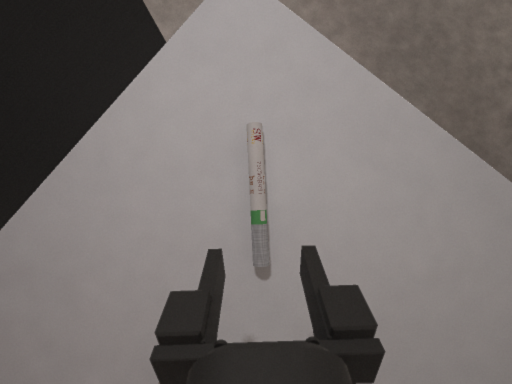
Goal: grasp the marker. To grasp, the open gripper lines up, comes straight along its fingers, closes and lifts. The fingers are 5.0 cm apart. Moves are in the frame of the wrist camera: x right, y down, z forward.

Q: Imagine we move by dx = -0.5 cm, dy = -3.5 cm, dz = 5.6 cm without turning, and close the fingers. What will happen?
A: The fingers miss it, and close on air.
